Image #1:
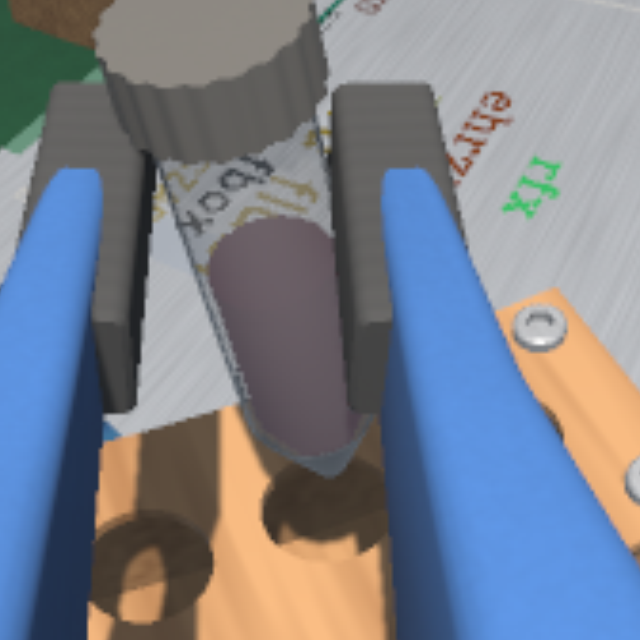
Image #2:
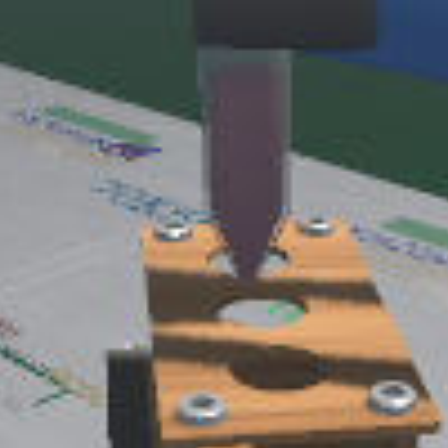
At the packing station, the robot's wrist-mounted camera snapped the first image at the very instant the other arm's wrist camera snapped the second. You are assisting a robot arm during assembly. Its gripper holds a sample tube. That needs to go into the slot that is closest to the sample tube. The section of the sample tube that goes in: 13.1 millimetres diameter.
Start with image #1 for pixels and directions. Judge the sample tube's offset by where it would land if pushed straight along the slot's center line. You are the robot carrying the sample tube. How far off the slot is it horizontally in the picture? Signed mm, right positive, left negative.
+0.7 mm

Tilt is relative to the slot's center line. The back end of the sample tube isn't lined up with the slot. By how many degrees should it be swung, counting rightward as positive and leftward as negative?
+6°

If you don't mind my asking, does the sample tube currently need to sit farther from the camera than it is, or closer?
closer
